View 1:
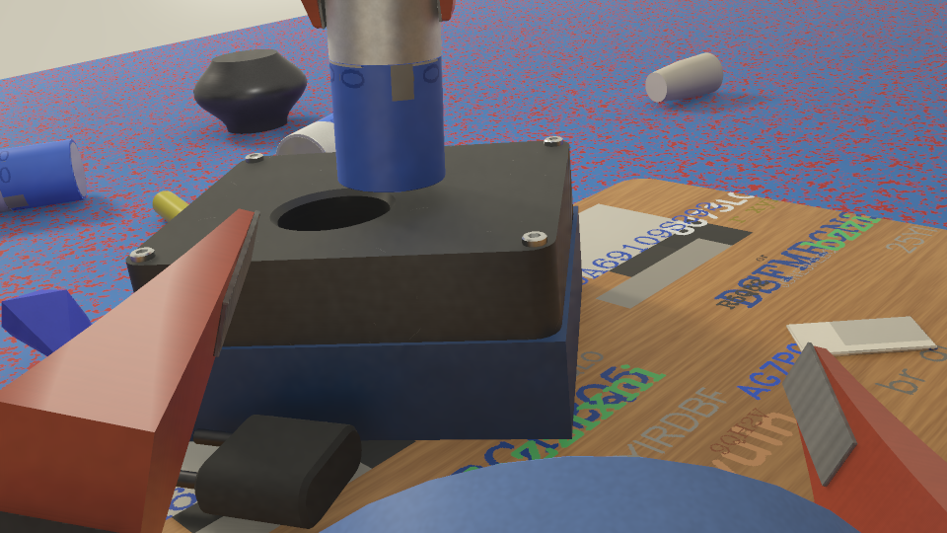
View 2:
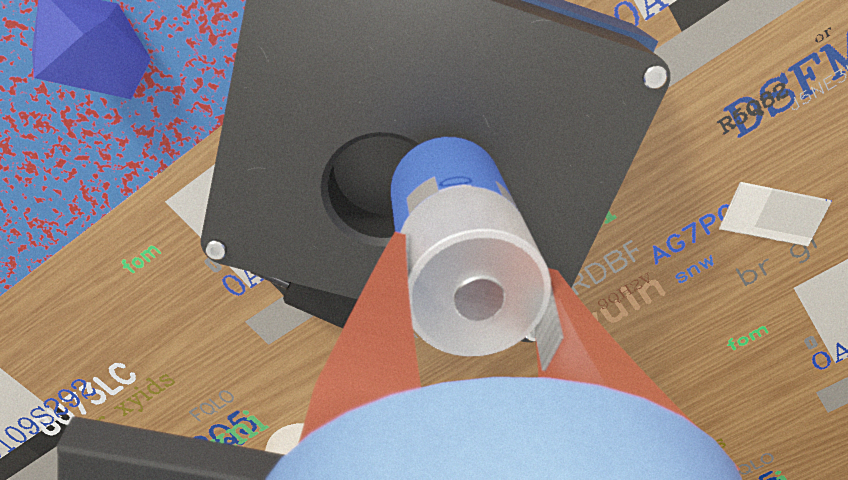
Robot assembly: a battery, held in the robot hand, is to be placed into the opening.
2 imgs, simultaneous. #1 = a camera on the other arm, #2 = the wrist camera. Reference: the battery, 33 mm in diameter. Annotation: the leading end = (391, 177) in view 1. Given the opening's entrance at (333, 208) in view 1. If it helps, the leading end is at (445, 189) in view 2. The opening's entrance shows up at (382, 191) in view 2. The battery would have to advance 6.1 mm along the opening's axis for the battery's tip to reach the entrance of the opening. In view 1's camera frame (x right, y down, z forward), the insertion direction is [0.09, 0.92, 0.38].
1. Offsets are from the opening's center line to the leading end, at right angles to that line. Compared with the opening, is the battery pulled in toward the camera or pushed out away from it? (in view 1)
Pushed out
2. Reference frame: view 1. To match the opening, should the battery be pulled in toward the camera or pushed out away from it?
Pulled in
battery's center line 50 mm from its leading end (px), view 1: (383, 10)
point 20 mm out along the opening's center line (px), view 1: (323, 144)
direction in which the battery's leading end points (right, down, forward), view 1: [0.02, 0.93, 0.37]
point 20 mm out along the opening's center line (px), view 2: (380, 220)
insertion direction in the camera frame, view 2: [-0.01, -0.46, 0.89]
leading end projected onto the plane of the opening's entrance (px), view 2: (445, 181)
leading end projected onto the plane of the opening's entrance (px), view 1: (394, 196)
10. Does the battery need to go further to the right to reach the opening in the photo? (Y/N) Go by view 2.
N
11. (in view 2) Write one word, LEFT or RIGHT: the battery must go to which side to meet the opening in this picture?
LEFT
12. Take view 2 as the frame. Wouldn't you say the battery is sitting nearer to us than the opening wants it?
Yes
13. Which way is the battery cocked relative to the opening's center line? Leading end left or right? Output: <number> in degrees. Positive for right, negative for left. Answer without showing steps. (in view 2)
-4.4
